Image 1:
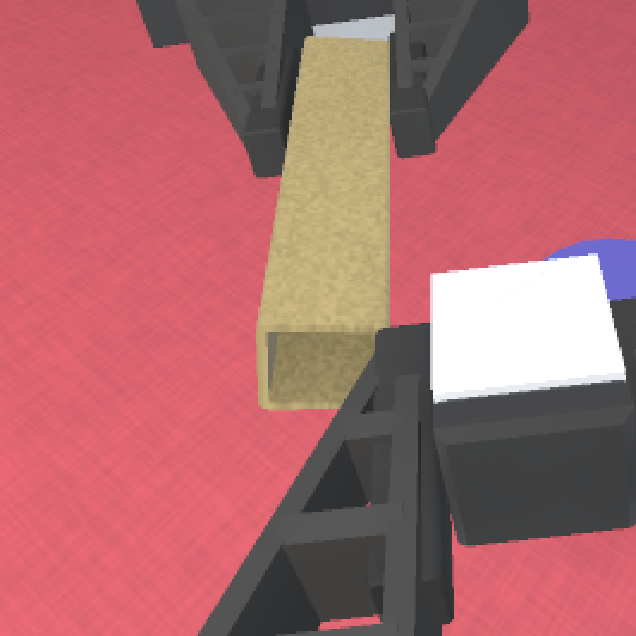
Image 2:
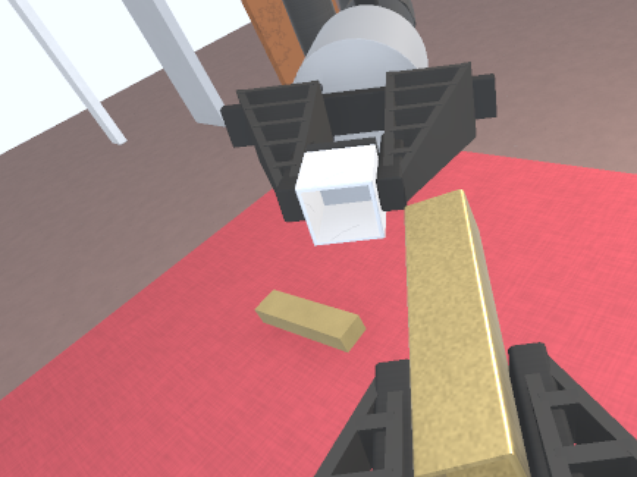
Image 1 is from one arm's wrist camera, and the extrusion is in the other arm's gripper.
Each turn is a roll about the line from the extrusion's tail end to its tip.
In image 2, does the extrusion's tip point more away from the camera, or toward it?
Away

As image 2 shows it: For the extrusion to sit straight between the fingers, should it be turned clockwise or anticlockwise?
Clockwise

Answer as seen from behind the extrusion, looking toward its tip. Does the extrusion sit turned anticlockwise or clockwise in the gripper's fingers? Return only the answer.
Anticlockwise
